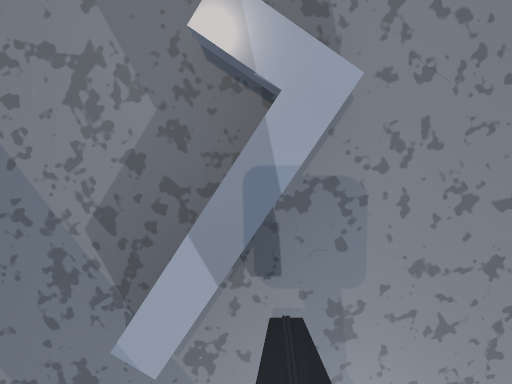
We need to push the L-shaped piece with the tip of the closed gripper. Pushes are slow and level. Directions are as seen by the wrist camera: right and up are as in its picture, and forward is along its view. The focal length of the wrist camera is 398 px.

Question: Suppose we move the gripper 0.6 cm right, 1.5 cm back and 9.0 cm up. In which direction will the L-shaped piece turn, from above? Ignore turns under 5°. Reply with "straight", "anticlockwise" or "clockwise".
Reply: anticlockwise

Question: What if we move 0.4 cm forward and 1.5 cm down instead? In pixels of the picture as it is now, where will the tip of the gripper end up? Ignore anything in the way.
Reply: (284, 364)
